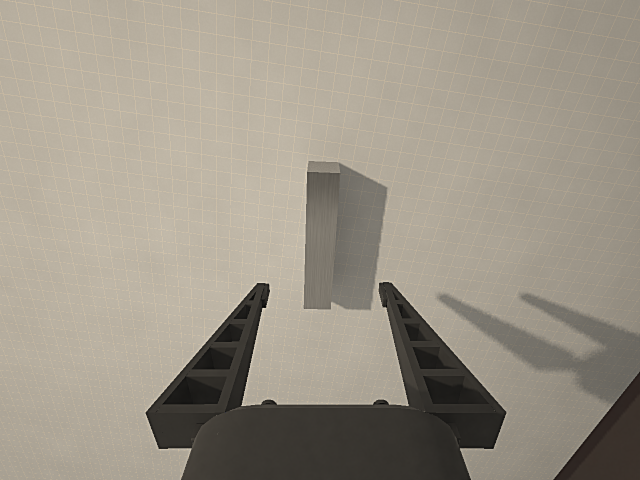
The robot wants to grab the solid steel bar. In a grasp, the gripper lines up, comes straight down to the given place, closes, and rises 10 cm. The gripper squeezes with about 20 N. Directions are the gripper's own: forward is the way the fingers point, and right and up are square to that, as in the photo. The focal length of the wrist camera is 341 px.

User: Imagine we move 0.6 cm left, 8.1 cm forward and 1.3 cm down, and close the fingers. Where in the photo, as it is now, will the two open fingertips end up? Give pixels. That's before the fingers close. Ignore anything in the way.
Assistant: (277, 242) and (355, 241)

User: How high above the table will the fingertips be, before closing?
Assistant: 2.4 cm

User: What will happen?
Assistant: It's held firmly, and lifts cleanly.
